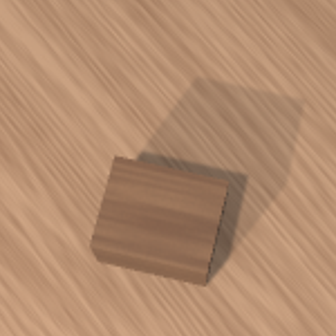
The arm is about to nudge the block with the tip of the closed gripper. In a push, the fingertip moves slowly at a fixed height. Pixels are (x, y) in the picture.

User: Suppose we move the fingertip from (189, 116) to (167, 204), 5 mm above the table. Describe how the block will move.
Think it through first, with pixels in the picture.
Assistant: In the picture, it goes mostly down.
The center of mass is at (161, 222).
The push's line passes through the center of mass.
Pushing down, through the center of mass, slides it with almost no turn.
Answer: It slides along with almost no turn.
